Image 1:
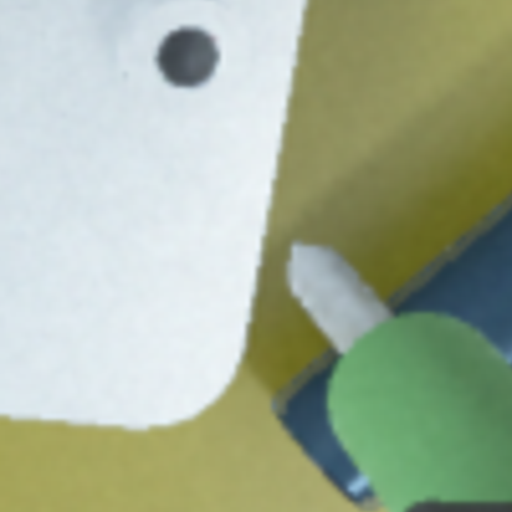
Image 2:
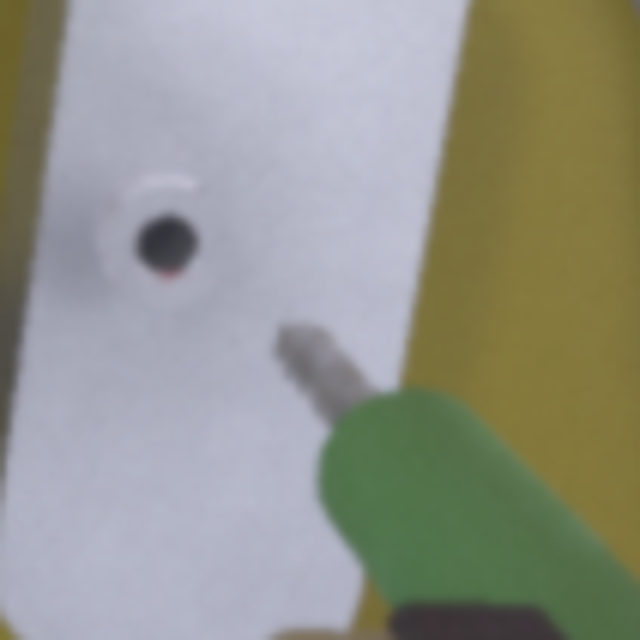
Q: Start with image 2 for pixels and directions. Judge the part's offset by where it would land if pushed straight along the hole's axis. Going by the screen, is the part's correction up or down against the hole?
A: The correction is down on the screen.
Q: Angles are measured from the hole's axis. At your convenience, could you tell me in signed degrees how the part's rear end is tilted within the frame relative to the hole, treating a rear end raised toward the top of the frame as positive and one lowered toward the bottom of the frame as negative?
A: -1.5°
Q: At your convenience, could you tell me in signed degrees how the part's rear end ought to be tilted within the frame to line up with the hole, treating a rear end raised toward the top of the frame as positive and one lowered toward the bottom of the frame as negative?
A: +1.5°
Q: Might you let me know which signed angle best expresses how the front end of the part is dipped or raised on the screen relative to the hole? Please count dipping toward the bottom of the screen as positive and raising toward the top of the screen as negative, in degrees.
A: -1.5°
